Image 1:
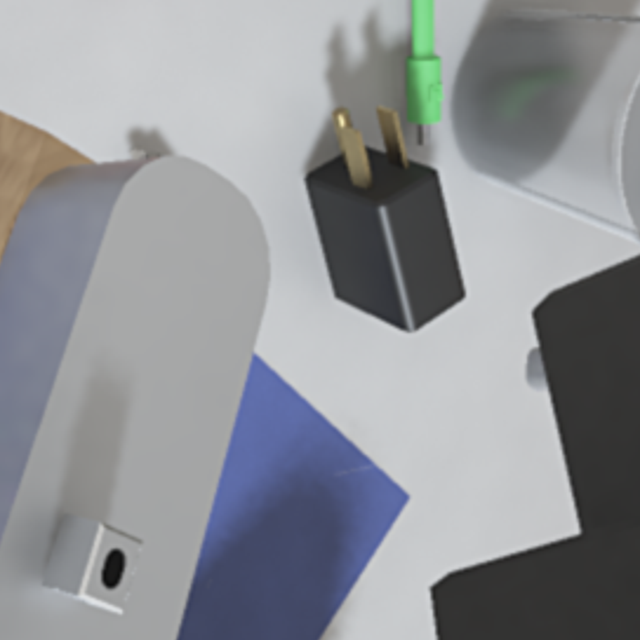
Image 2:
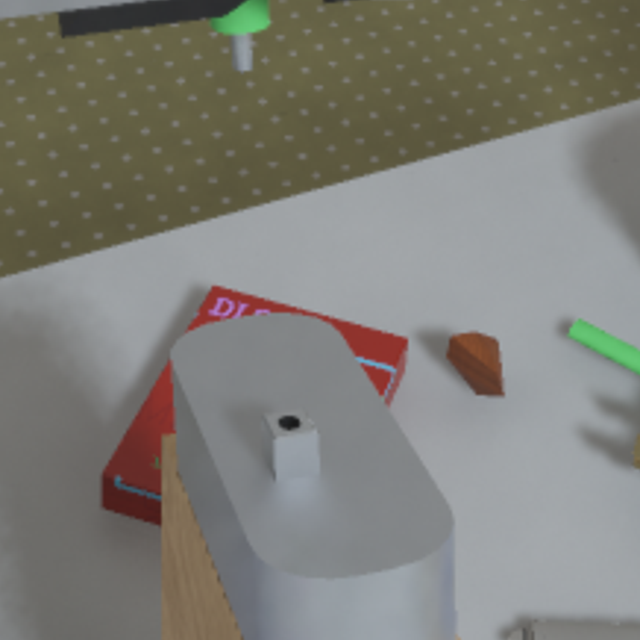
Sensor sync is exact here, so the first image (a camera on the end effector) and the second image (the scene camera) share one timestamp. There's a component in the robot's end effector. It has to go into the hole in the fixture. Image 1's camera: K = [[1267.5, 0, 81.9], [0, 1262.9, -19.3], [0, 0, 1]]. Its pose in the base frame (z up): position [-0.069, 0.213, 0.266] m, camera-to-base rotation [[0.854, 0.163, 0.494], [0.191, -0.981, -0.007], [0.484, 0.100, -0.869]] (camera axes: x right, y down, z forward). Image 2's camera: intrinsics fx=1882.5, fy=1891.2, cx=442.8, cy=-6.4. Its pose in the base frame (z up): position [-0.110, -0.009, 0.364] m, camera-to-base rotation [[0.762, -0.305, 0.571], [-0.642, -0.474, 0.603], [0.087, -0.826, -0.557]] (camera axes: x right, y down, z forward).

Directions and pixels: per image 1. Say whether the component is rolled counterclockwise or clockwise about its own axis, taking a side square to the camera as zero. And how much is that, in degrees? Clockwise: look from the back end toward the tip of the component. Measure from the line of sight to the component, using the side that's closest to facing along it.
15 deg clockwise
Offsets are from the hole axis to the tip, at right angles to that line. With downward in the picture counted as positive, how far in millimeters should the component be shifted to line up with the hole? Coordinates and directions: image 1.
+26.0 mm
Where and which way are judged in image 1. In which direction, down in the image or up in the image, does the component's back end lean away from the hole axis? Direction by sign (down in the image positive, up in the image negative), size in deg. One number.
0
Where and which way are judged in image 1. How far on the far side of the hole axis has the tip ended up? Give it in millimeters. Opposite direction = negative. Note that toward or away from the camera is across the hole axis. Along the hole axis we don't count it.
6.8
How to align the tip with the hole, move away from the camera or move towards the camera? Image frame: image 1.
towards
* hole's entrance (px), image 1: (113, 568)
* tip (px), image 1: (534, 368)
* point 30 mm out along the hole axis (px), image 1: (314, 627)
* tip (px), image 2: (242, 67)
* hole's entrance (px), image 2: (289, 422)
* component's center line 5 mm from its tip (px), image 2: (240, 37)
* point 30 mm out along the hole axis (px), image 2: (281, 239)
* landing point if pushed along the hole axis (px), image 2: (255, 344)
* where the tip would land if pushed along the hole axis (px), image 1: (187, 343)
